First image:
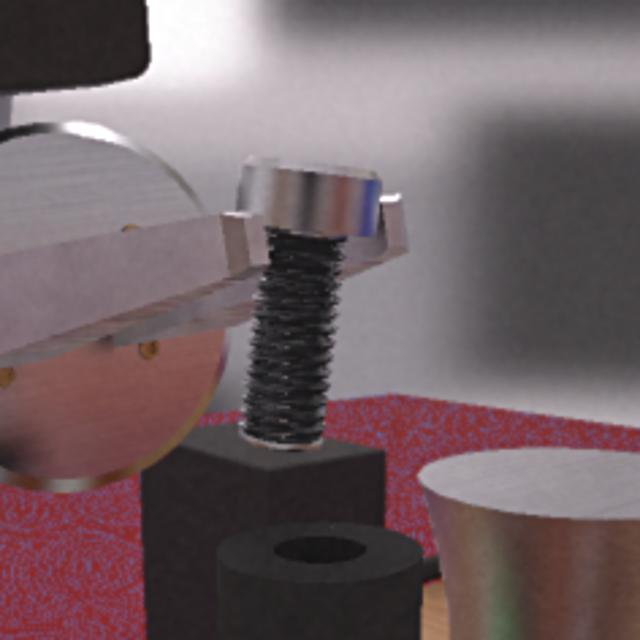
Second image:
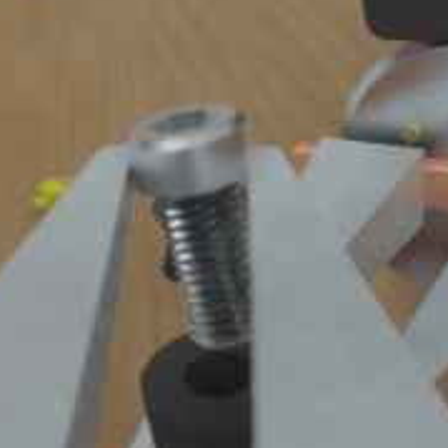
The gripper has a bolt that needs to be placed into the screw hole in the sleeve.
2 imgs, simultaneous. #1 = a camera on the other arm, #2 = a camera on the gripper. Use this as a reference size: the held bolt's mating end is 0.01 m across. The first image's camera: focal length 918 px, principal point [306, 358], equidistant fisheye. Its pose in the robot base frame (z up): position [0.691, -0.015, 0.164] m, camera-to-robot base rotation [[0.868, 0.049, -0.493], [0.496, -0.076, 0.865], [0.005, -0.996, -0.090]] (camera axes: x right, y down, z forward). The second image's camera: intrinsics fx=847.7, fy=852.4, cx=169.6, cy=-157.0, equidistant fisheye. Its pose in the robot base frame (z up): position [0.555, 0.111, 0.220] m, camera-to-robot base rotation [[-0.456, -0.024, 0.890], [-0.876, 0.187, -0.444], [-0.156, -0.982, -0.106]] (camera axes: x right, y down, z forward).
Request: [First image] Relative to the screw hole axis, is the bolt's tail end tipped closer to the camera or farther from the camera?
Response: closer

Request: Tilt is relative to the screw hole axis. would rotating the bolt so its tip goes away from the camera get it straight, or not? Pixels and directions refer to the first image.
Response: no

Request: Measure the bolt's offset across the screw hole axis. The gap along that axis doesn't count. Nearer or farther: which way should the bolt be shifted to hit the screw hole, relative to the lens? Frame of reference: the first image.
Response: Nearer

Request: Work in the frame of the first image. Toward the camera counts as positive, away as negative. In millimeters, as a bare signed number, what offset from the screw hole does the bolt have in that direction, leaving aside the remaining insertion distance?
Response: -2.6

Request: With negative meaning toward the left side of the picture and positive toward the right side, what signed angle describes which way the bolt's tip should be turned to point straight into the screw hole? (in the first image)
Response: +7°

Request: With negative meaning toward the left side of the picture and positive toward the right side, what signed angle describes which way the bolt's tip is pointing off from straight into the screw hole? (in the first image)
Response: -7°
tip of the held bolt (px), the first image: [280, 439]
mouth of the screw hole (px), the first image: [320, 549]
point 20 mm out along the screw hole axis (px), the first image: [319, 372]
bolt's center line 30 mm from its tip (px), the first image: [311, 170]
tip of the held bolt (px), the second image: [227, 330]
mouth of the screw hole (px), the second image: [219, 374]
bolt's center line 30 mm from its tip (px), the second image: [184, 127]
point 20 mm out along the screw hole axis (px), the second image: [201, 268]
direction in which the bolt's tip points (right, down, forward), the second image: [0.20, 0.98, -0.04]
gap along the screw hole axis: 12.1 mm
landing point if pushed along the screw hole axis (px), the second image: [237, 392]
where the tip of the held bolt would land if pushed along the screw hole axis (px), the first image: [281, 543]
